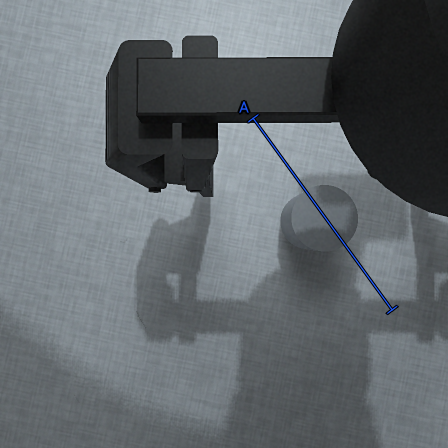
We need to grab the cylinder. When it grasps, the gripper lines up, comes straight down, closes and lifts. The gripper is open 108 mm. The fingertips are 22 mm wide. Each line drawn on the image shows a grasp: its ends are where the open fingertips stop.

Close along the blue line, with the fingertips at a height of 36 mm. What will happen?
The fingers miss it, and close on air.
